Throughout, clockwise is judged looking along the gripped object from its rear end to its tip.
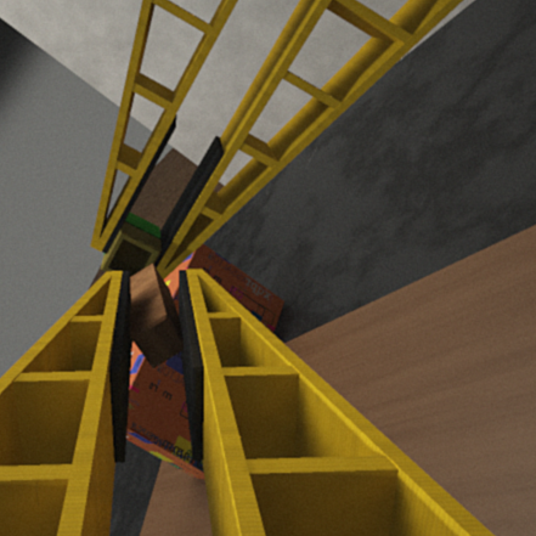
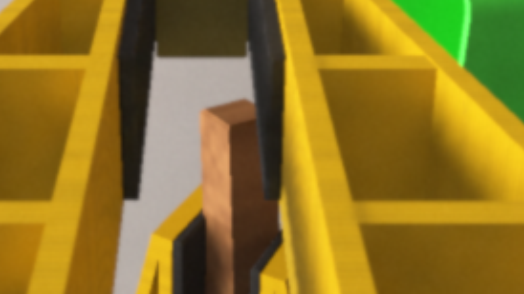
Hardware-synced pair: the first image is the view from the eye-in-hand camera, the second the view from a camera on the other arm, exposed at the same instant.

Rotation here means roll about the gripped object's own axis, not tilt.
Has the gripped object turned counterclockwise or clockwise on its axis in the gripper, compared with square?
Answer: counterclockwise
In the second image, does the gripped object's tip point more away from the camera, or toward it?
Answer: toward
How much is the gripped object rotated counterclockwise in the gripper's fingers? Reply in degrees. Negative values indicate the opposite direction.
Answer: 31
